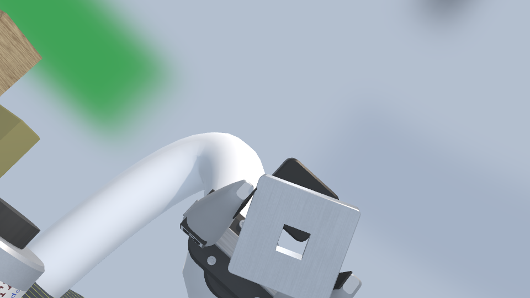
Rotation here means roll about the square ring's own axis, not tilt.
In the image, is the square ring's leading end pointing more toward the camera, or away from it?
Toward
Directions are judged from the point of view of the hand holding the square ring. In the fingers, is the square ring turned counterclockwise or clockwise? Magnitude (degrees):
21 degrees clockwise
